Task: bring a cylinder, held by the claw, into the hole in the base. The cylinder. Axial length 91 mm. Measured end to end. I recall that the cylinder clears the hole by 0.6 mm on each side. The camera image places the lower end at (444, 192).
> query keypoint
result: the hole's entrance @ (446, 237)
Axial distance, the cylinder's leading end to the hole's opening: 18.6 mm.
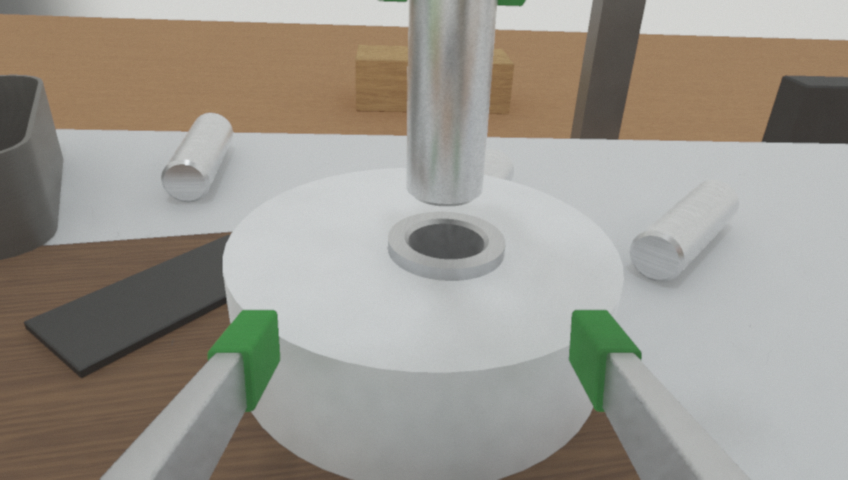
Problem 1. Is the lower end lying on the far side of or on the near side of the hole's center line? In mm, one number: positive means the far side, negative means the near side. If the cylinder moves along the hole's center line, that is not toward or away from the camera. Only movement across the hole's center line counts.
-0.7

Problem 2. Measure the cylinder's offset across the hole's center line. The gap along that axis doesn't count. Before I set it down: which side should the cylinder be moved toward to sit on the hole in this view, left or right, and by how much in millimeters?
Right, 1.9 millimeters

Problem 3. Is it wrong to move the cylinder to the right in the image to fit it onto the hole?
No

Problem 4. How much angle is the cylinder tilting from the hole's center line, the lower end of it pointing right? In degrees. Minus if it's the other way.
1

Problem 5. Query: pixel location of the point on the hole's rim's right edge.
(484, 240)

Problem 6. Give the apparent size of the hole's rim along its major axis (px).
76

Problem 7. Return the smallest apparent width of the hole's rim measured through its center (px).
37

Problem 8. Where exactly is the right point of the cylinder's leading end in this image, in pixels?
(476, 194)

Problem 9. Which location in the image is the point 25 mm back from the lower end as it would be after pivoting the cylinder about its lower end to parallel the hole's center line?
(448, 125)
